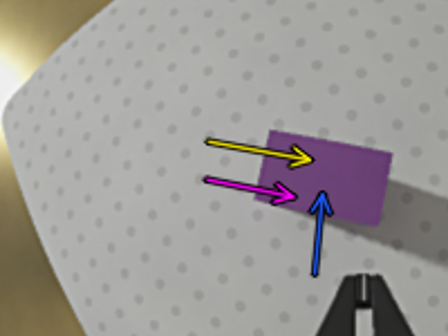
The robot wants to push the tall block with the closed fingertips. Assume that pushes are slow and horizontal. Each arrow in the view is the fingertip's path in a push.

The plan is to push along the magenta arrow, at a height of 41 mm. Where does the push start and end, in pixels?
From (206, 179) to (292, 196)

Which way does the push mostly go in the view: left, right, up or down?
right

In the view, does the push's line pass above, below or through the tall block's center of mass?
Below it

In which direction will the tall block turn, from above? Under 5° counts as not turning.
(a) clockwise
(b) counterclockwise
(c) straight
b
